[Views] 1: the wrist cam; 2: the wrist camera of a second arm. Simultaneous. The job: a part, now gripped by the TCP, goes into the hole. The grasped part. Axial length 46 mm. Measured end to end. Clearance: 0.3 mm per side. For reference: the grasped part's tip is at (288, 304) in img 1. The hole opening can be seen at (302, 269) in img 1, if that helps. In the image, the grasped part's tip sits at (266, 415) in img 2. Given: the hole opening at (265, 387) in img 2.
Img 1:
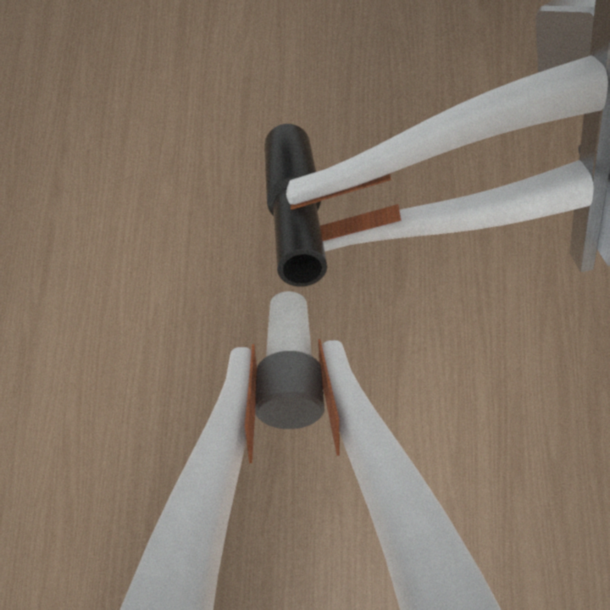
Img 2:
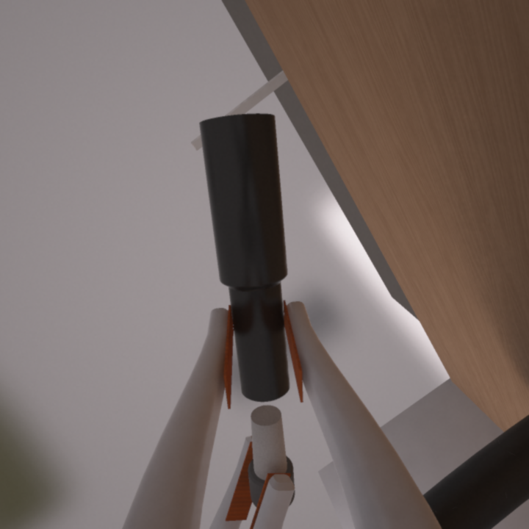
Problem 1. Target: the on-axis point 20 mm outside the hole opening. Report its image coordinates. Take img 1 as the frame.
(306, 305)

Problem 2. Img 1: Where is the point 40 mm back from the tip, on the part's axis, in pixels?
(289, 397)

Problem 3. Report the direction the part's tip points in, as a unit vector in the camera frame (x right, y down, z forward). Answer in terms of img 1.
[-0.03, -0.73, 0.68]

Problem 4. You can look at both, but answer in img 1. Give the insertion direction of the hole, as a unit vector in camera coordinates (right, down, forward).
[-0.08, -0.73, 0.68]

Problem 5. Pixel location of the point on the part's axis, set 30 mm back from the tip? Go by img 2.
(270, 468)

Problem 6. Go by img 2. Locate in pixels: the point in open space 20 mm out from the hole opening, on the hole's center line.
(270, 429)

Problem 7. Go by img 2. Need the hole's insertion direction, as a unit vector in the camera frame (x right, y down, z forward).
[-0.10, -0.96, -0.25]

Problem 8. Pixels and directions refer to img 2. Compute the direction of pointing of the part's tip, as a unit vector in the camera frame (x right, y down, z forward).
[-0.08, -0.95, -0.30]

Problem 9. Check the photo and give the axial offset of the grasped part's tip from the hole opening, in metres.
0.0178 m

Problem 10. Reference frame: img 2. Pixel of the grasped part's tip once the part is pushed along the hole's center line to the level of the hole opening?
(262, 379)

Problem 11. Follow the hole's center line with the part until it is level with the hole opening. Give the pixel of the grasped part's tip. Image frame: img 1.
(285, 272)

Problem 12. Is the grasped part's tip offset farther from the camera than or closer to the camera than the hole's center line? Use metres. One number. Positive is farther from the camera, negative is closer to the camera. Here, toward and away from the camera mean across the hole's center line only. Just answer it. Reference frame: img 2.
0.0067

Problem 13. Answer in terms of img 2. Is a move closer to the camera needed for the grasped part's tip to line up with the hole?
Yes

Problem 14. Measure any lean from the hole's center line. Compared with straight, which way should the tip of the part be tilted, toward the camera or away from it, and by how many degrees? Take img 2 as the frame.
Away from the camera, 3°

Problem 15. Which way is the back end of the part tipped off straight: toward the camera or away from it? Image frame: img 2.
The back end is tipped away from the camera.

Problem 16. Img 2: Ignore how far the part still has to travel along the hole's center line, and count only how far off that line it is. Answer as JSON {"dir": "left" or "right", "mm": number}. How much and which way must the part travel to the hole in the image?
{"dir": "right", "mm": 1.1}

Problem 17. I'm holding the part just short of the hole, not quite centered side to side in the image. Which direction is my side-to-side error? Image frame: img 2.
Leftward.

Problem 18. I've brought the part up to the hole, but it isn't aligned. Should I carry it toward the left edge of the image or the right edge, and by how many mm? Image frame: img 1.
The right edge, 6.7 mm
